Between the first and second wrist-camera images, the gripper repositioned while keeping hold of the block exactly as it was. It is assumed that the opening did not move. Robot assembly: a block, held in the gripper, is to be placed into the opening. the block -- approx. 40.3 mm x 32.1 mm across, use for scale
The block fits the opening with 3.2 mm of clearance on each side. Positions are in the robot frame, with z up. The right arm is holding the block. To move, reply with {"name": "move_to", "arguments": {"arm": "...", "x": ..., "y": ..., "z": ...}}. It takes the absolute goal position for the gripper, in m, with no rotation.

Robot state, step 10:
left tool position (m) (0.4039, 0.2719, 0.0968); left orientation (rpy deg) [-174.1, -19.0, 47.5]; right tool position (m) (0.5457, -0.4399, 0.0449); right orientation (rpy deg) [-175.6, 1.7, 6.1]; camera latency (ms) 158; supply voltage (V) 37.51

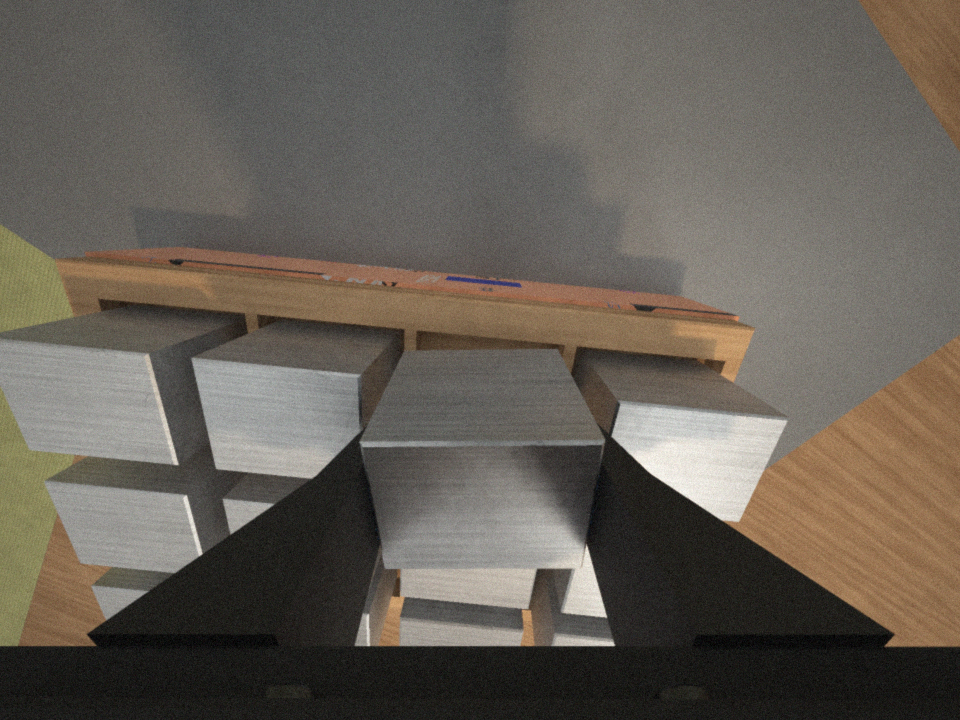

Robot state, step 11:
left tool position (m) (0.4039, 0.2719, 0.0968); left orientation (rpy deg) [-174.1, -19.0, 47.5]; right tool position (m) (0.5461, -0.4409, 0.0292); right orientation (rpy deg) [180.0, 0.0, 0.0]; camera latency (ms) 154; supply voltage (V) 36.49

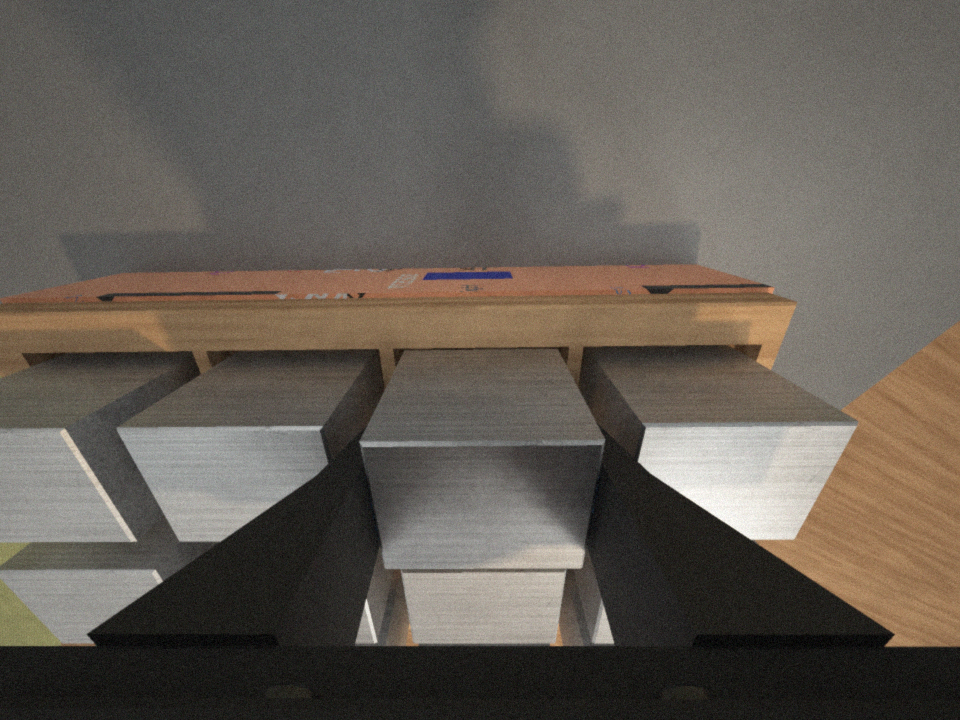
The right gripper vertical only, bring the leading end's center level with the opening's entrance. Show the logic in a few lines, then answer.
Now at (0.5461, -0.4409, 0.0292)
Move by (0.0000, 0.0000, -0.0002)
x: 0.5461 + 0.0000 = 0.5461
y: -0.4409 + 0.0000 = -0.4409
z: 0.0292 - 0.0002 = 0.0290
Final answer: {"name": "move_to", "arguments": {"arm": "right", "x": 0.5461, "y": -0.4409, "z": 0.0290}}
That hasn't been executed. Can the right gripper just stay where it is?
{"name": "move_to", "arguments": {"arm": "right", "x": 0.5461, "y": -0.4409, "z": 0.0292}}
